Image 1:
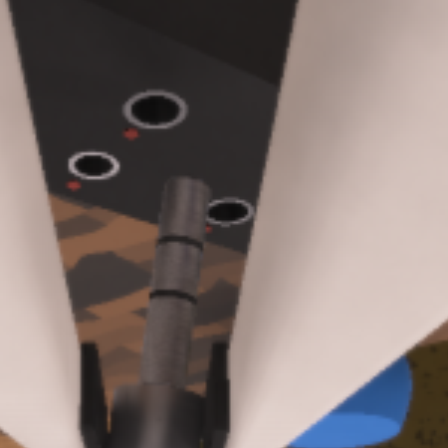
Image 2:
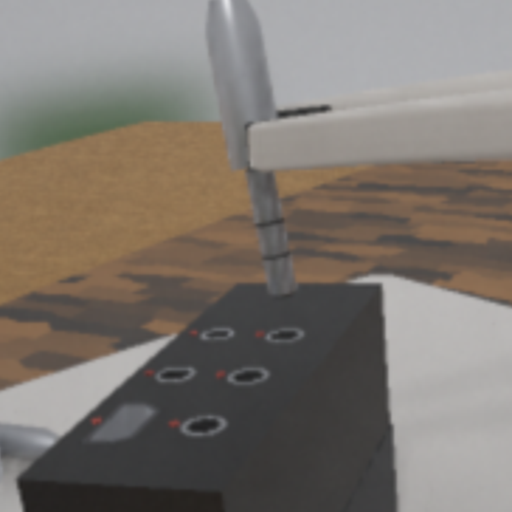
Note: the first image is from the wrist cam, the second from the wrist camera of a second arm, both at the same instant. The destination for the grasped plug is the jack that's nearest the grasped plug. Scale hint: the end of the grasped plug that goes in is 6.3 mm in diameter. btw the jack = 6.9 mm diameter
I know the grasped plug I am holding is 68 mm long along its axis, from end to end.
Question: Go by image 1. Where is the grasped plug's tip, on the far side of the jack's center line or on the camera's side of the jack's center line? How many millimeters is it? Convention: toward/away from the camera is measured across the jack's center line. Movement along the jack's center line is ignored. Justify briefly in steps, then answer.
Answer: Image 1: leading end at (188, 182), jack at (155, 110)
Image 2: leading end at (284, 296), jack at (285, 335)
Let g be the gap along the axis, d the offset away from image 1's camera, and s the offset to the right in image 1
s ≈ 4.4 mm
In image 1 it looks 9.2 mm out along the axis: 0.83 g + 0.56 d - 0.01 s = 9.2
In image 2 it looks 0.6 mm across the axis (right is positive): -0.96 d + 0.27 s = 0.6
Solving: g = 10.7 mm, d = 0.6 mm
Final answer: far side, 0.6 mm
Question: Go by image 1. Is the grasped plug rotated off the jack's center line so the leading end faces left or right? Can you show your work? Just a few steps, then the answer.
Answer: Leading end at (188, 182)
30 mm back along its center line: (160, 396)
If it were straight, that would be at (191, 392)
The difference has a component of 30.6 px left
At about 7.72 px/mm, that's 30.6 / 7.72 = 4.0 mm
Its back end leans asin(4.0 / 30) = 8° that way, so its leading end points right
Final answer: right
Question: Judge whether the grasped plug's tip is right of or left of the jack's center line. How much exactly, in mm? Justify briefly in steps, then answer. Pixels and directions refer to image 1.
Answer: Leading end at (188, 182), jack at (155, 110)
Gap along the axis ≈ 10.7 mm
Pushed straight in, it lands at (187, 112)
Its miss has a component of 31.7 px right
Scale that way ≈ 7.25 px/mm
Offset = 31.7 / 7.25 = 4.4 mm
Final answer: right, 4.4 mm
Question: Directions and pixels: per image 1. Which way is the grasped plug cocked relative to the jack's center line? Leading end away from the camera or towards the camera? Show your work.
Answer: If it were straight, the grasped plug would be seen about 60° from end-on
It's seen about 64° from end-on
Its back end leans 64 - 60 = 4° away from the camera, so its leading end points towards the camera
Final answer: towards
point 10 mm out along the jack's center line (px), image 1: (155, 175)
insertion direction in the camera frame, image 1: [-0.01, -0.97, 0.24]
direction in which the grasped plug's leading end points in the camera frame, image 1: [0.12, -0.98, 0.16]
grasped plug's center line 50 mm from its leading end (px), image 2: (241, 75)
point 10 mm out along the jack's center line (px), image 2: (281, 294)
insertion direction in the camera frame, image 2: [0.04, 0.90, 0.43]
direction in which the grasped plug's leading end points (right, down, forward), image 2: [0.17, 0.93, 0.34]
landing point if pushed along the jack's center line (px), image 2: (288, 341)
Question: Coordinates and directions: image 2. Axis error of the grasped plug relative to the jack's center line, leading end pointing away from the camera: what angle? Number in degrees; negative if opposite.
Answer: -6
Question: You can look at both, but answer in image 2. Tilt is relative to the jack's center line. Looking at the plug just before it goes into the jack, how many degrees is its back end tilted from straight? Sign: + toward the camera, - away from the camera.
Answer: -6°
